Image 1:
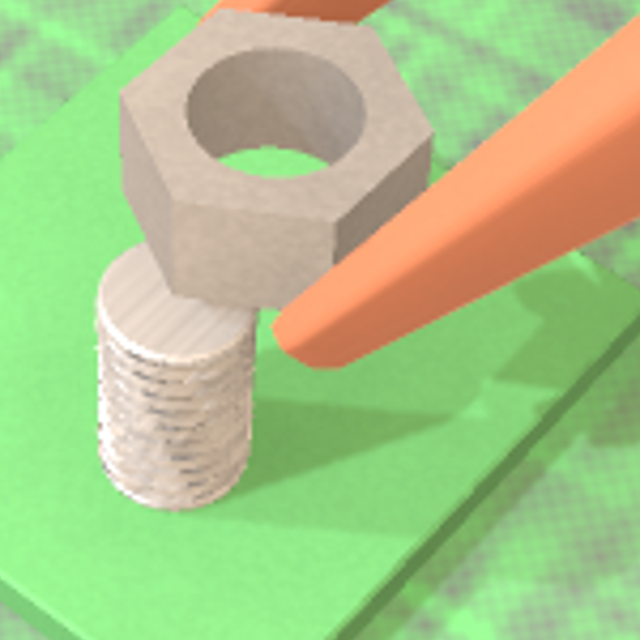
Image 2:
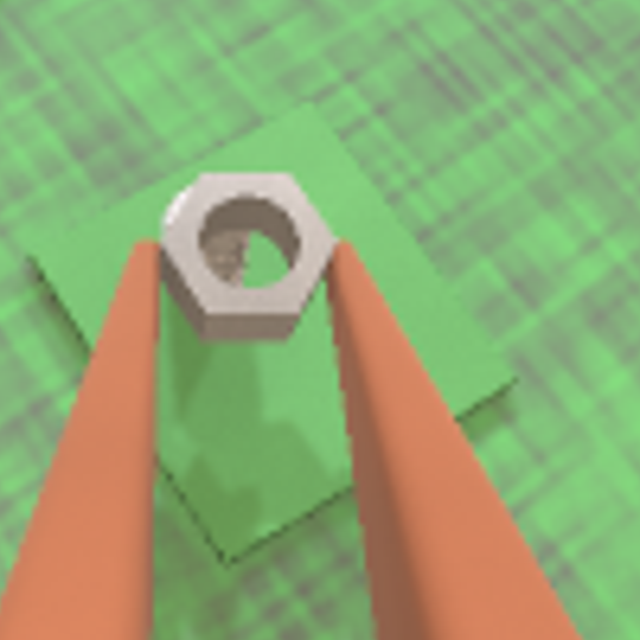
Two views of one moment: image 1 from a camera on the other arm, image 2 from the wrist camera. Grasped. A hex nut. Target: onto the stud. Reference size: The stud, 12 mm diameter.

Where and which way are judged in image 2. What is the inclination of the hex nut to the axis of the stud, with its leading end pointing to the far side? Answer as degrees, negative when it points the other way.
0

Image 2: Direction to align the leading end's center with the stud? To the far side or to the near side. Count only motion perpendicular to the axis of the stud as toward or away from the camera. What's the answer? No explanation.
far side

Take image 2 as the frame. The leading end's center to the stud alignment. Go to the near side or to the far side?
far side

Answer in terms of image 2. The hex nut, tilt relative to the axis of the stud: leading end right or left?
left

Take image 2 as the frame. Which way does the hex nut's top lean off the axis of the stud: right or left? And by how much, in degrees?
3 deg right
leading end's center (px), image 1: (271, 210)
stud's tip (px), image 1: (177, 295)
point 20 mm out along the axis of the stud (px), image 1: (182, 108)
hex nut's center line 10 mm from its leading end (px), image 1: (275, 113)
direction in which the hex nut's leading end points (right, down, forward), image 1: [0.00, 0.63, 0.77]
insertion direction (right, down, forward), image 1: [-0.01, 0.59, 0.80]
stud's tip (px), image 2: (208, 220)
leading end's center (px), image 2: (240, 273)
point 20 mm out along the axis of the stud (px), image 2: (214, 149)
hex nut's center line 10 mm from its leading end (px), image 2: (249, 242)
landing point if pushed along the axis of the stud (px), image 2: (239, 279)
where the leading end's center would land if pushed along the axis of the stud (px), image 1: (270, 226)

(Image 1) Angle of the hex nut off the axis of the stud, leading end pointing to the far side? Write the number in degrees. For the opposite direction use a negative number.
-3

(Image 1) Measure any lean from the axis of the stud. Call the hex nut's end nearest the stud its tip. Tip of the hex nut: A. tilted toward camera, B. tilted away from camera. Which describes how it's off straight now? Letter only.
A
